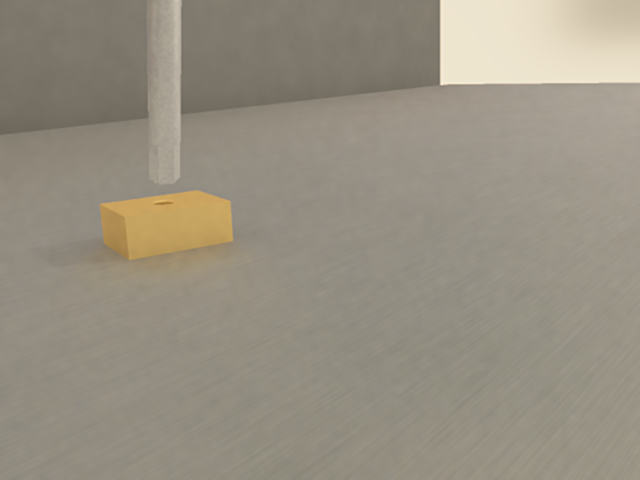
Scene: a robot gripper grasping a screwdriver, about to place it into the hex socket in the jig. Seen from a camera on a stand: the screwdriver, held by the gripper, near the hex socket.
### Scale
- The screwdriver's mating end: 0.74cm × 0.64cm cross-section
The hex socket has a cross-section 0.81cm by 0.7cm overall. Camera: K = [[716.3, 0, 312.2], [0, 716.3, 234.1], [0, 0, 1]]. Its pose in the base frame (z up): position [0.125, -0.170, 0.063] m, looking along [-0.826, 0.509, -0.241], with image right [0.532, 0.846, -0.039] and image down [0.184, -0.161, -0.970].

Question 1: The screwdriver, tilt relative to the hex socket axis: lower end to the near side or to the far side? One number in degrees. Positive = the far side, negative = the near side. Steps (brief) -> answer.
If it were straight, the screwdriver would be seen about 81° from end-on
It's seen about 67° from end-on
Its back end leans 81 - 67 = 14° to the near side, so its lower end points to the far side
So: 14
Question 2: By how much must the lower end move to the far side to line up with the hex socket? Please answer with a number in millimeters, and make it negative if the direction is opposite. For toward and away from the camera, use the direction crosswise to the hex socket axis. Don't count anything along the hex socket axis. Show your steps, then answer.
Lower end at (164, 179), hex socket at (162, 202)
Gap along the axis ≈ 20.5 mm
Pushed straight in, it lands at (171, 260)
Its miss has a component of 56.8 px to the near side
Scale that way ≈ 0.72 px/mm
Offset = 56.8 / 0.72 = 78.9 mm
So: 78.9
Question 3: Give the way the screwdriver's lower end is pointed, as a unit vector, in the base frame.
[-0.26, 0.01, -0.97]
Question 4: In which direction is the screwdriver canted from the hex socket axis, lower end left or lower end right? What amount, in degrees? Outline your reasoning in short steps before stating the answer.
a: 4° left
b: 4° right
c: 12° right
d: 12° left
Lower end at (164, 179)
30 mm back along its center line: (164, 56)
If it were straight, that would be at (153, 53)
The difference has a component of 10.4 px right
At about 4.44 px/mm, that's 10.4 / 4.44 = 2.3 mm
Its back end leans asin(2.3 / 30) = 4° that way, so its lower end points left
So: a
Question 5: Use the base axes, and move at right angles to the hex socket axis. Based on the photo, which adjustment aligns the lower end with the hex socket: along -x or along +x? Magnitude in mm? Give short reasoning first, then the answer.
Move right ≈ -1.1 mm, along [0.34, 0.94, 0.00]
Move to the far side ≈ 78.8 mm, along [-0.94, 0.34, 0.00]
x: -1.1 × 0.34 + 78.8 × -0.94 = -74.4 mm
So: -x, 74.4 mm
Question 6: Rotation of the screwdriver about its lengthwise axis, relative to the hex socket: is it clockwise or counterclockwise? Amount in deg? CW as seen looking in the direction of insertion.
clockwise, 15°
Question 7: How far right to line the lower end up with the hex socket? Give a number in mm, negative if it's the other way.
-1.1
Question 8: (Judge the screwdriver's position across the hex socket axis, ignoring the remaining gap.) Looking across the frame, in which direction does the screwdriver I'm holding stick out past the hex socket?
To the right.
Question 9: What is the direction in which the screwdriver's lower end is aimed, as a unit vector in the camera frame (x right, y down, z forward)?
[-0.09, 0.89, 0.45]
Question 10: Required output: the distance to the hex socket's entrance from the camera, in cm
26.0 cm
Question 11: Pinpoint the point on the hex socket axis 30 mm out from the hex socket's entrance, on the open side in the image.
(155, 117)
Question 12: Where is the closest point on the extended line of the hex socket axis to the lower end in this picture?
(157, 144)
